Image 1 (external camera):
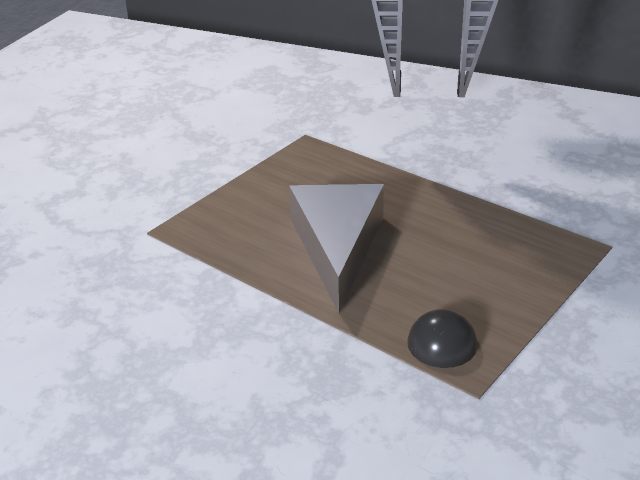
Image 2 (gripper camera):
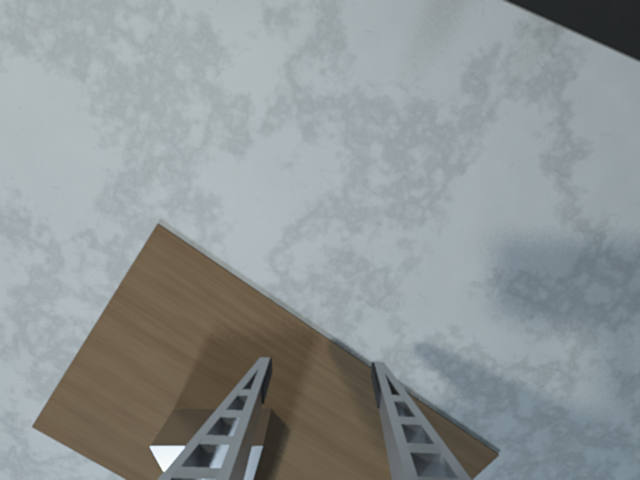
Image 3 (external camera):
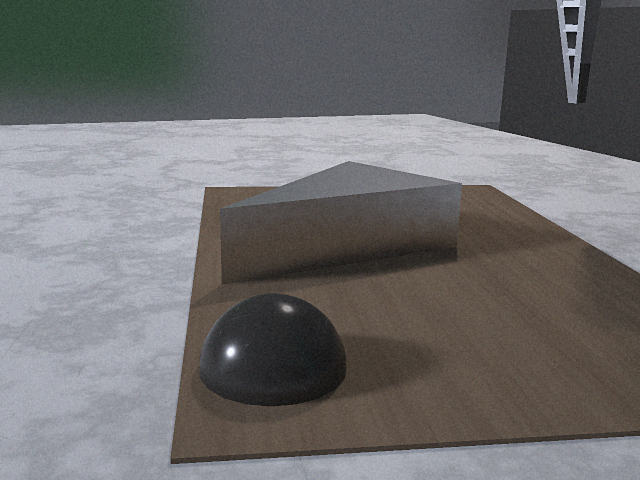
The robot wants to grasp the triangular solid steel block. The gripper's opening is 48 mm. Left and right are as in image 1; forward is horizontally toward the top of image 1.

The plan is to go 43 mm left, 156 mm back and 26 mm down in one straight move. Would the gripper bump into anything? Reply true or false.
false
